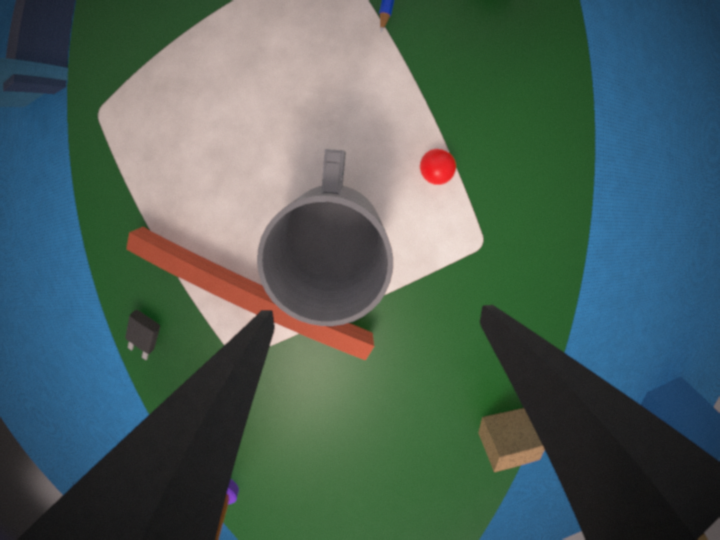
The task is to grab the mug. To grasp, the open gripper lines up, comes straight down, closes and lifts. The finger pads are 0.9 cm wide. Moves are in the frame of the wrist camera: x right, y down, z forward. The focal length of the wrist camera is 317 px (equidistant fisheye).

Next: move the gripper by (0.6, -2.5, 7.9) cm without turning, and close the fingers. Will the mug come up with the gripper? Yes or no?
Yes
